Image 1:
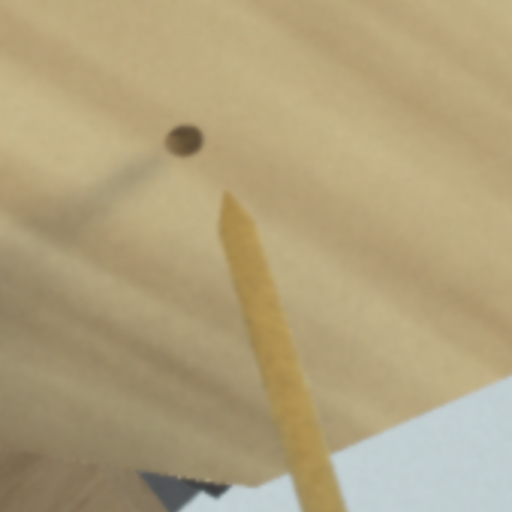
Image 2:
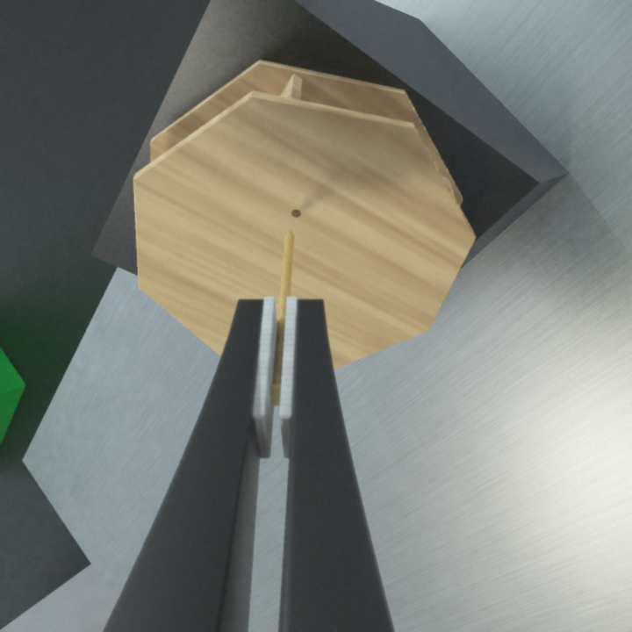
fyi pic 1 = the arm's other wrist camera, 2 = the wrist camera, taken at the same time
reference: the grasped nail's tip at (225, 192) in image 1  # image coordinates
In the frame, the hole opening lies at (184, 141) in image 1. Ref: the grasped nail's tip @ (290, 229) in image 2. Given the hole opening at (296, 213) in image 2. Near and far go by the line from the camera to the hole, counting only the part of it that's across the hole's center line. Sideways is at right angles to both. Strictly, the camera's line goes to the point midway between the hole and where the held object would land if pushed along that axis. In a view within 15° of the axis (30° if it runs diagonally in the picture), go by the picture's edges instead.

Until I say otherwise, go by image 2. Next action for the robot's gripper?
Swing the grasped nail's tail end 4 deg further from the camera, pivoting on its tip. Move the grasped nail 1 mm to the right and 1 mm nearer to the camera. Then slide it straight in.

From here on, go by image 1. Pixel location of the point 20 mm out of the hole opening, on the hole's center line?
(237, 300)

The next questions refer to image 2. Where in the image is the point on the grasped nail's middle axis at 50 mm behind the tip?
(281, 341)

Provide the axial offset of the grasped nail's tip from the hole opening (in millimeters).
8 mm

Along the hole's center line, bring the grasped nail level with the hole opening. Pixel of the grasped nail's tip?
(291, 215)

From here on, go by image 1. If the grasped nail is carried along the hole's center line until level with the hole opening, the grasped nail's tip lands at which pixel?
(205, 133)

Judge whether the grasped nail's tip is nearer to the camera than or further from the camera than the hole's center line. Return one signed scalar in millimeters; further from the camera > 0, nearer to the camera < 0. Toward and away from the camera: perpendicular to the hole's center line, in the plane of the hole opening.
0

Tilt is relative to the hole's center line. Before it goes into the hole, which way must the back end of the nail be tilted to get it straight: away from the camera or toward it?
The back end must be tilted 3° toward the camera.

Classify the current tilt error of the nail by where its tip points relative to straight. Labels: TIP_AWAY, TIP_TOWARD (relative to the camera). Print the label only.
TIP_TOWARD
